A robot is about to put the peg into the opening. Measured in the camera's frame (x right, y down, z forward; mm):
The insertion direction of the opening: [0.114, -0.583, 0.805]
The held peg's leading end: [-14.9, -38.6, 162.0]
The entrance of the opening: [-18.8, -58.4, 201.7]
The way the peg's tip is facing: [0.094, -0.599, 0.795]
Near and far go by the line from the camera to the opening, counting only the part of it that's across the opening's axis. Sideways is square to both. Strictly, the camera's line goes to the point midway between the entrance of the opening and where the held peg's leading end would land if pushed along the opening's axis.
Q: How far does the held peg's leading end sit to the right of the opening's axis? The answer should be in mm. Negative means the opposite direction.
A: 4

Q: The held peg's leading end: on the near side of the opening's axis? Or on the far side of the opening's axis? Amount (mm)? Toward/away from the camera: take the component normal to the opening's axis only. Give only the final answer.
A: 11 mm to the near side

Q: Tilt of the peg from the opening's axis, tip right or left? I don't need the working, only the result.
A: left
